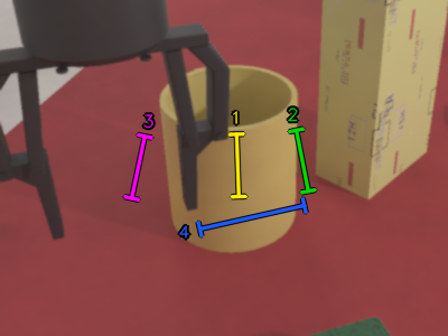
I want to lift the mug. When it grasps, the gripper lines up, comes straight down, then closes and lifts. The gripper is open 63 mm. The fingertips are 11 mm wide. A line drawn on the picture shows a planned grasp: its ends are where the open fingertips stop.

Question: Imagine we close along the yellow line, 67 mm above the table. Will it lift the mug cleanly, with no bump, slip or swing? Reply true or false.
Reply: true
